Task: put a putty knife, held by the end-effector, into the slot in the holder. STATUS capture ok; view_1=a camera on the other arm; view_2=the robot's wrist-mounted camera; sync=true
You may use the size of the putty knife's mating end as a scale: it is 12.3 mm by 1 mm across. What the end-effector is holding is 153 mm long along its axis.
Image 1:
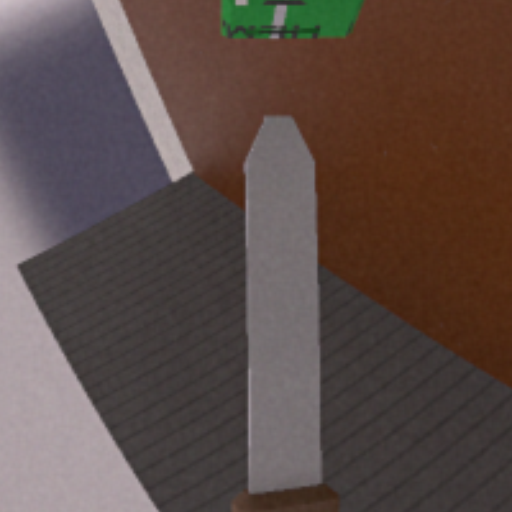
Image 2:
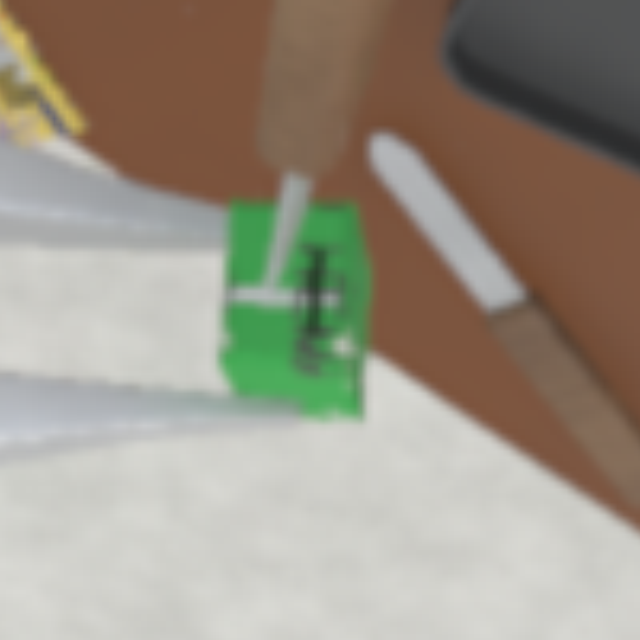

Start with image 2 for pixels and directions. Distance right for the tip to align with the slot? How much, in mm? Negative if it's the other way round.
4

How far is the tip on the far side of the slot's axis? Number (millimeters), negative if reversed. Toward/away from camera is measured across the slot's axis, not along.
0

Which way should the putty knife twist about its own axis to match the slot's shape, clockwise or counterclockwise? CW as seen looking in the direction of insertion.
counterclockwise

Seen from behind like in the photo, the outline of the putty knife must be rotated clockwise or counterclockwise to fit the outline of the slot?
counterclockwise

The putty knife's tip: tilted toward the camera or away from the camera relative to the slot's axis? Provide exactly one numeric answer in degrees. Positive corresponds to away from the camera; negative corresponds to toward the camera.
3

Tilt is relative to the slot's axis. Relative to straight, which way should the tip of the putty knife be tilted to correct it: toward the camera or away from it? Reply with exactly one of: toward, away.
toward

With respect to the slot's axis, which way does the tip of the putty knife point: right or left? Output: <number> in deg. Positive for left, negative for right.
8
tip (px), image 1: (278, 116)
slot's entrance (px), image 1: (282, 31)
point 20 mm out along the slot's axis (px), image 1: (286, 136)
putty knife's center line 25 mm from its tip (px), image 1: (282, 261)
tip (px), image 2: (280, 268)
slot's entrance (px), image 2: (315, 290)
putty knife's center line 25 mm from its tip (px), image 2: (292, 215)
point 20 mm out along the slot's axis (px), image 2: (302, 253)
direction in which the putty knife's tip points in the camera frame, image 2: [-0.02, 0.47, 0.88]
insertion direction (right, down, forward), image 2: [0.13, 0.47, 0.87]
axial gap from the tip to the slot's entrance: 17 mm
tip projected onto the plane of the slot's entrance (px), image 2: (292, 300)
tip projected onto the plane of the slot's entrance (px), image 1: (275, 24)
